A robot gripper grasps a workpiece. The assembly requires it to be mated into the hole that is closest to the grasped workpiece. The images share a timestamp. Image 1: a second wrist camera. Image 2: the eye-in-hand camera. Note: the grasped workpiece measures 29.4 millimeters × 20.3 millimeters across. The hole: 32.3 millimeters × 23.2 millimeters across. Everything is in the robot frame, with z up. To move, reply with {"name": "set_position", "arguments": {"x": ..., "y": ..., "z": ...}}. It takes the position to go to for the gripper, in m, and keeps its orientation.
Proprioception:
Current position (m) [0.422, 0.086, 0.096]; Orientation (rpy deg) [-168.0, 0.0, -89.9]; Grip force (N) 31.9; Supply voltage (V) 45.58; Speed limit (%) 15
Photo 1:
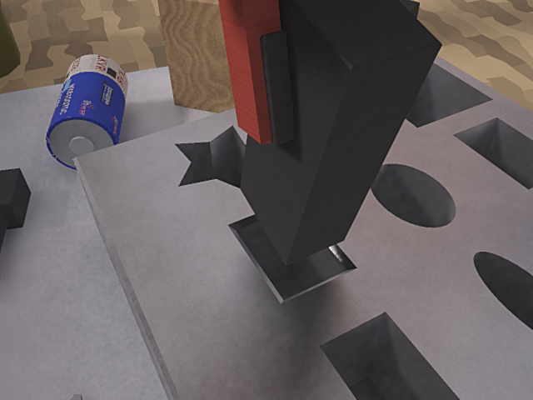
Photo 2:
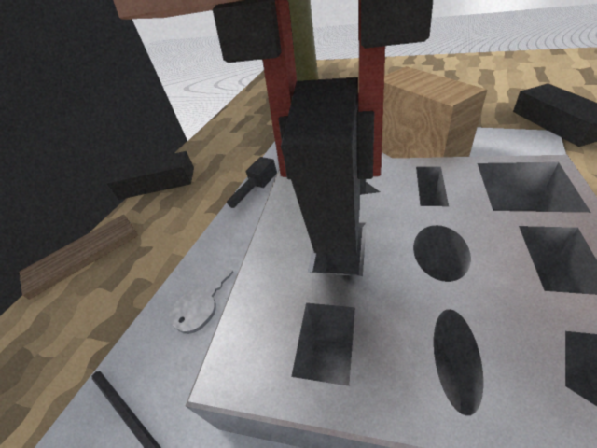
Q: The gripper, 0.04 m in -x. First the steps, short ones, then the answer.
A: Now at [0.422, 0.086, 0.096]
Move by [-0.040, 0.000, 0.000]
x: 0.422 - 0.040 = 0.382
y: 0.086 + 0.000 = 0.086
z: 0.096 + 0.000 = 0.096
=> {"name": "set_position", "arguments": {"x": 0.382, "y": 0.086, "z": 0.096}}

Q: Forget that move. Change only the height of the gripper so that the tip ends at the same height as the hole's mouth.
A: {"name": "set_position", "arguments": {"x": 0.422, "y": 0.086, "z": 0.083}}
